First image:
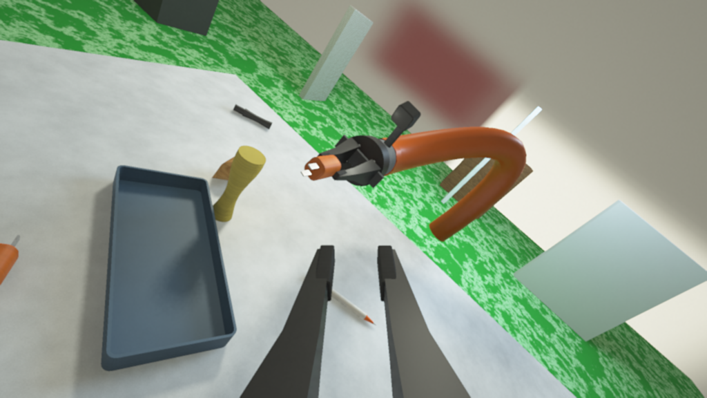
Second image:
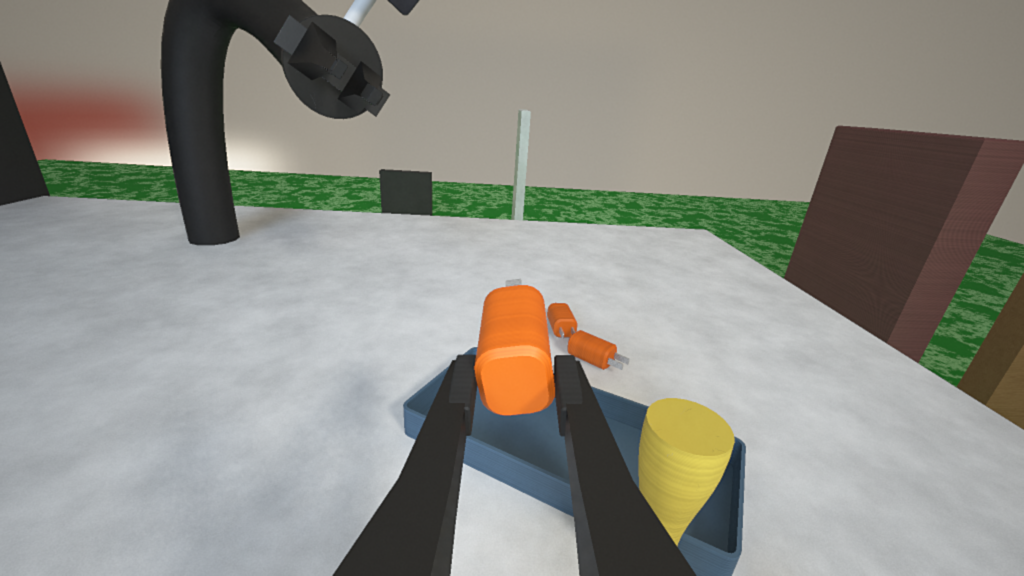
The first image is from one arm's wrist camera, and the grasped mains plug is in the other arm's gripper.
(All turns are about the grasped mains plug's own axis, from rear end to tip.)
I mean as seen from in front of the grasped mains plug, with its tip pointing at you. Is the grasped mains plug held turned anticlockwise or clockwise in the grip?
Clockwise
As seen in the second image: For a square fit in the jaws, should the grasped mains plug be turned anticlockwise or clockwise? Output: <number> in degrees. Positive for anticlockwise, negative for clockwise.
-8
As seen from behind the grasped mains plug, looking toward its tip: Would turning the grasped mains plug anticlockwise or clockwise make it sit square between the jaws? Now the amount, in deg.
8 degrees clockwise
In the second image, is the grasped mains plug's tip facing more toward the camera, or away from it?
Away
